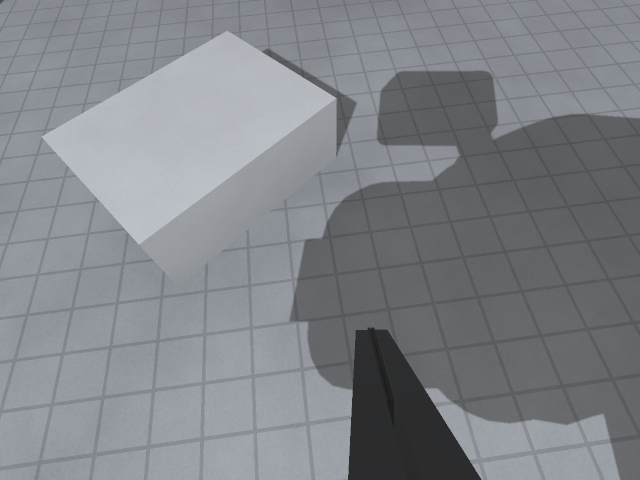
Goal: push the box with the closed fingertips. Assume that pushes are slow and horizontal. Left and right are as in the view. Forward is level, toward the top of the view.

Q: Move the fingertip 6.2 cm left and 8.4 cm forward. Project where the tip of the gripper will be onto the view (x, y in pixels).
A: (200, 139)

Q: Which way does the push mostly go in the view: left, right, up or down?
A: up

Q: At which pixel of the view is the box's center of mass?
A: (204, 148)

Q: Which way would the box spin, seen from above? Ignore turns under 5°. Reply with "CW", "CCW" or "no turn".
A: no turn
